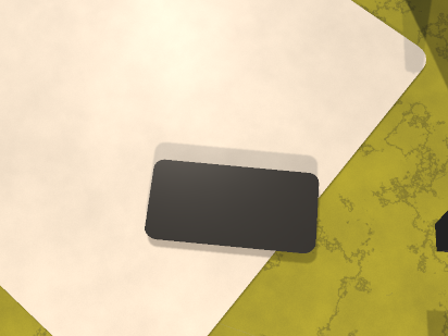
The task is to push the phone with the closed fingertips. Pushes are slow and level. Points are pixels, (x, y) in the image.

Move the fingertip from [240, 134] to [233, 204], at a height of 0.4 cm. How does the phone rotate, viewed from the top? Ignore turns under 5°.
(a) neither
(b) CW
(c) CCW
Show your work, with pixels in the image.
In the image, it goes mostly down.
The center of mass is at [233, 205].
The push's line passes through the center of mass.
Pushing down, through the center of mass, slides it with almost no turn.
Answer: a
